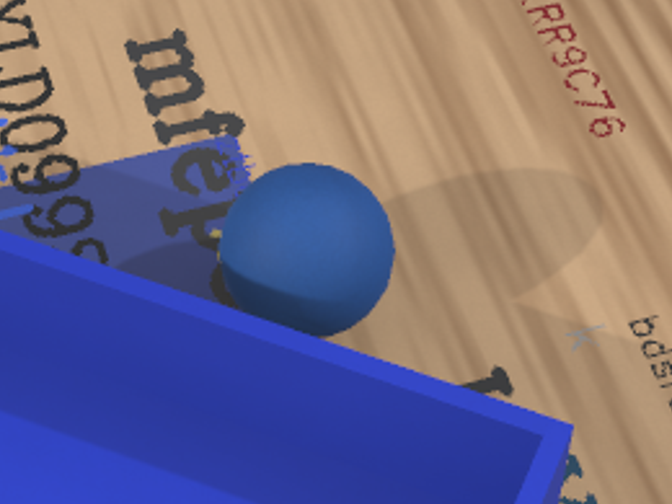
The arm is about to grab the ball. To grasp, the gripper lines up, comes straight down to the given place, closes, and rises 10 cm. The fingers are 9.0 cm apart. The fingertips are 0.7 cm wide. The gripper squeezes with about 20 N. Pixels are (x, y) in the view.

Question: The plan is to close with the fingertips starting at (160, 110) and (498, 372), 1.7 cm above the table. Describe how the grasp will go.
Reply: It's held firmly, and lifts cleanly.
